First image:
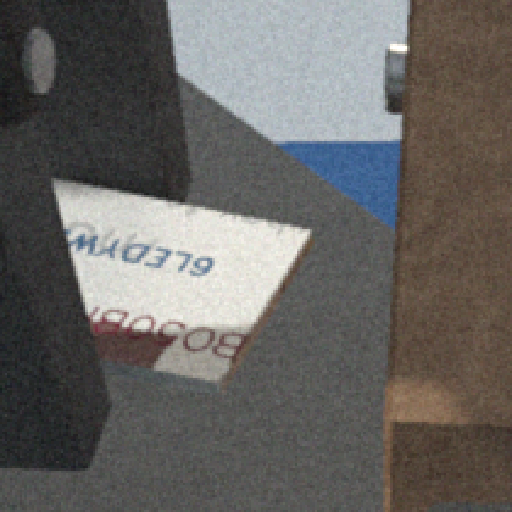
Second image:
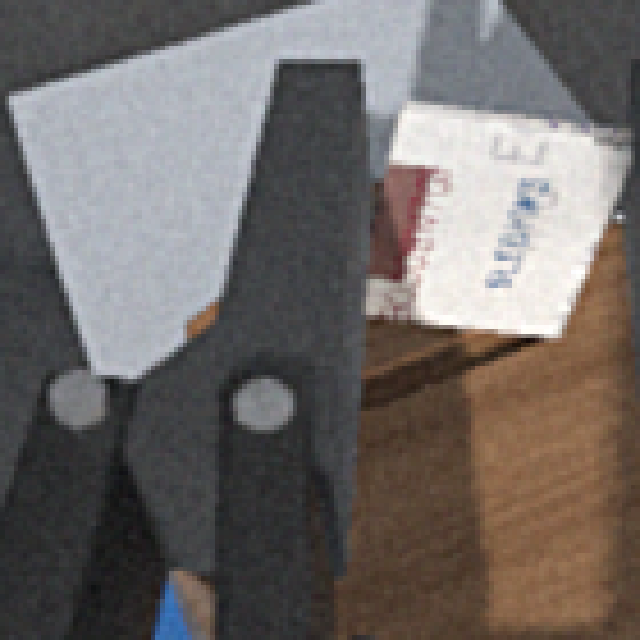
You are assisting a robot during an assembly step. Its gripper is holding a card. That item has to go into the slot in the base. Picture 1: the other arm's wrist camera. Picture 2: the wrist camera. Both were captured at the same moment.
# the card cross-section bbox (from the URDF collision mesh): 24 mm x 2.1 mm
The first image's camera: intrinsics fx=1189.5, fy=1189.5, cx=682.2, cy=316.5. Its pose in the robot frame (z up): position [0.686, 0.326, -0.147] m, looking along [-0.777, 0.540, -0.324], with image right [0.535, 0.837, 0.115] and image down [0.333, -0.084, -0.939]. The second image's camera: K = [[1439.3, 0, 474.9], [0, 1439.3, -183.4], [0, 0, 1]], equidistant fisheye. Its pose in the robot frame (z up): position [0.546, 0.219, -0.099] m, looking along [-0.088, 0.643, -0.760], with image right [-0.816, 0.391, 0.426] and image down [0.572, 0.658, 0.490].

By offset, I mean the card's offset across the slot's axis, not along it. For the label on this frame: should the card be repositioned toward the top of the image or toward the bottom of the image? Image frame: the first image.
Bottom

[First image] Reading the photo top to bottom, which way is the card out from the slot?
Toward the top

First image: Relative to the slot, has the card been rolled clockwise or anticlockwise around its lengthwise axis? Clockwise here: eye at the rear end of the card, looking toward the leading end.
clockwise

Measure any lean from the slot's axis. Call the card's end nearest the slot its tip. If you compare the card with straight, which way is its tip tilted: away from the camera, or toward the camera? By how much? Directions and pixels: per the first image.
Toward the camera, 12 degrees

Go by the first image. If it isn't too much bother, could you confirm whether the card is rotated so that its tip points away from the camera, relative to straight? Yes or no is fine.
No

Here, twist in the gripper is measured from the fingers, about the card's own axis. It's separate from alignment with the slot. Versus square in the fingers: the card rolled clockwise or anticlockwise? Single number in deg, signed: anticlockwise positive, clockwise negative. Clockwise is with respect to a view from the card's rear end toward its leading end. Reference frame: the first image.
1

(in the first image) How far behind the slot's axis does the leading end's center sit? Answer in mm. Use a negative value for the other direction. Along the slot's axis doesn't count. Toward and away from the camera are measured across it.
-1.6

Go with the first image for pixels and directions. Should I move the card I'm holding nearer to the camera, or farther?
I should move it farther.
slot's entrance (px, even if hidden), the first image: [407, 354]
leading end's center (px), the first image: [270, 308]
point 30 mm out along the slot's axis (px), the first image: [109, 339]
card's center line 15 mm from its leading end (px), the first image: [130, 280]
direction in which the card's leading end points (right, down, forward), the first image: [0.98, 0.19, -0.02]
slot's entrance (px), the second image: [447, 360]
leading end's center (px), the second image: [456, 319]
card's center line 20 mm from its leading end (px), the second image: [494, 203]
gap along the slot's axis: 14.1 mm
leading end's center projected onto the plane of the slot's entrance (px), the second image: [461, 386]
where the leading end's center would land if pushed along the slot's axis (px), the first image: [409, 315]
